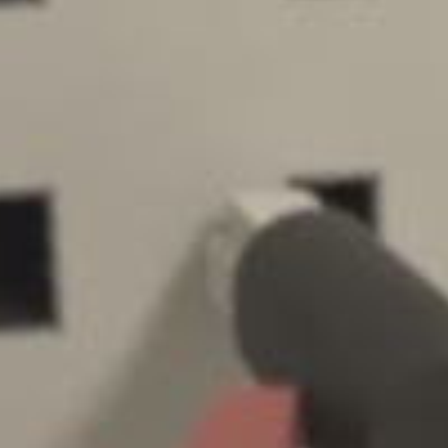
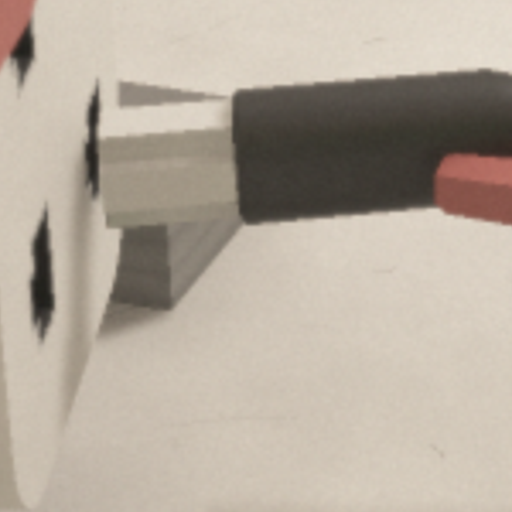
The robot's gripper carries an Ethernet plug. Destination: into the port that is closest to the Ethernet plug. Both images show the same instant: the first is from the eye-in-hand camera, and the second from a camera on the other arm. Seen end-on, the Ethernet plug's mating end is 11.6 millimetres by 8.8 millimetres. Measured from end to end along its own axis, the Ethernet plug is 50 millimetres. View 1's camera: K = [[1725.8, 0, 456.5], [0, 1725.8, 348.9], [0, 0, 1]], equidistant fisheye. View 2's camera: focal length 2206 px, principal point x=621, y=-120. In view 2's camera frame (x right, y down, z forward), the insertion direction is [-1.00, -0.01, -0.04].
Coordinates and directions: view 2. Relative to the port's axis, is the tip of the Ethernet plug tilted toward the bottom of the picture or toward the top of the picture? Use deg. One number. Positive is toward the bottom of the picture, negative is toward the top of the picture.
+5
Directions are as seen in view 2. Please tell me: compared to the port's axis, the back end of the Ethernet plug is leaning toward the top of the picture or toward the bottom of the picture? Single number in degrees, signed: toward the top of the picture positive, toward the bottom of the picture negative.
+5
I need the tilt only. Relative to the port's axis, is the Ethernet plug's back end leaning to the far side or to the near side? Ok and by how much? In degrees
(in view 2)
Far side, 6°
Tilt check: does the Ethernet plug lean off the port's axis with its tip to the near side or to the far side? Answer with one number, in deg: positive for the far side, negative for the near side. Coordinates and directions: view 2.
-6
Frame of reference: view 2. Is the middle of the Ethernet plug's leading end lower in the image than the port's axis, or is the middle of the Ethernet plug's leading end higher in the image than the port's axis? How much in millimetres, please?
Lower, 3.0 mm
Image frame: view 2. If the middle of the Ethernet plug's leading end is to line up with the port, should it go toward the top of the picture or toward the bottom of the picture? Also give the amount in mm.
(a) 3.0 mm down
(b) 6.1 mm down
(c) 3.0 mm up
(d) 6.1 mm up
c
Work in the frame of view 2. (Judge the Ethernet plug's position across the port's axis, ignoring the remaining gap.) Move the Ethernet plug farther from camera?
Yes
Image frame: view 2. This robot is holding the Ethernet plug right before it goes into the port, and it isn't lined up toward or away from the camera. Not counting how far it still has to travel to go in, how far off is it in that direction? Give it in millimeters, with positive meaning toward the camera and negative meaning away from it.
+5.4 mm
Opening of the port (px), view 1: x=334, y=245
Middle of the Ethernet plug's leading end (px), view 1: x=268, y=255
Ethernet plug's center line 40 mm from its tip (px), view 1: x=399, y=402
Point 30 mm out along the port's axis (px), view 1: x=385, y=361
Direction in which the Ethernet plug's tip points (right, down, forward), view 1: [-0.32, -0.30, 0.90]
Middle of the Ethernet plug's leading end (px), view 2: x=102, y=169
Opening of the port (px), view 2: x=95, y=142
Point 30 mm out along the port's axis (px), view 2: x=356, y=144
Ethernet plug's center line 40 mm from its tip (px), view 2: x=456, y=138
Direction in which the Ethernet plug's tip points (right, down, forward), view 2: [-0.99, 0.07, -0.15]
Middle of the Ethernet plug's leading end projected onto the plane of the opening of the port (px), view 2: x=85, y=169
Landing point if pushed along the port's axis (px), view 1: x=266, y=249
